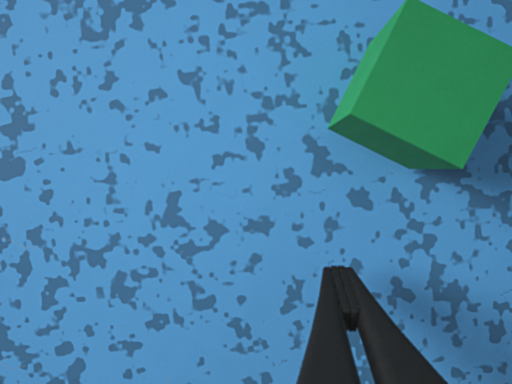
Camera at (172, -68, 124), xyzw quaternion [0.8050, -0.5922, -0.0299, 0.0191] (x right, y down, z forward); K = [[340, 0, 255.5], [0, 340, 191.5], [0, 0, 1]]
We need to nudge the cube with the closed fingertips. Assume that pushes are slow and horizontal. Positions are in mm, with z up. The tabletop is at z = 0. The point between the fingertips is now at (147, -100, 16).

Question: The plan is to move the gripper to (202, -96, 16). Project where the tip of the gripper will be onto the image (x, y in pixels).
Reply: (378, 103)

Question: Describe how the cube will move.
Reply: It slides, and turns clockwise by about 20° (seen from above).

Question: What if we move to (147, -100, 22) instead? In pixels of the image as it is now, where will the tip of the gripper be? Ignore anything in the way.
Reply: (340, 281)

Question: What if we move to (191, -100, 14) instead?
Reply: (378, 141)
